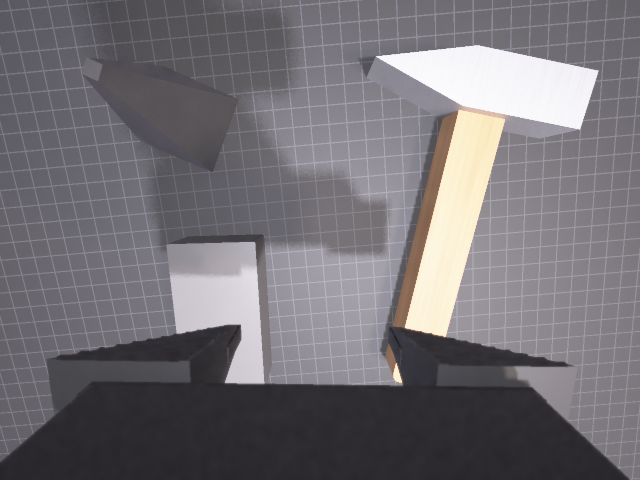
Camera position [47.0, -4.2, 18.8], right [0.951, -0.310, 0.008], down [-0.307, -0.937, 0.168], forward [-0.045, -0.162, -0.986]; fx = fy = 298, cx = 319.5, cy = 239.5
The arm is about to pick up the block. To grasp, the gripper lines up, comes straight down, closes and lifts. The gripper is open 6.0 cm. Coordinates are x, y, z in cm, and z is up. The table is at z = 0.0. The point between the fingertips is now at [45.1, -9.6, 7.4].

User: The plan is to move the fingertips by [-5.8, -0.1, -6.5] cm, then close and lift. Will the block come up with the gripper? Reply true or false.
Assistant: true

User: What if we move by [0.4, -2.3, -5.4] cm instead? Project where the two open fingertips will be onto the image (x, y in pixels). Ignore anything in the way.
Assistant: [283, 320] and [383, 322]

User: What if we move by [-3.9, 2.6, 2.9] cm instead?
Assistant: [66, 337] and [264, 340]
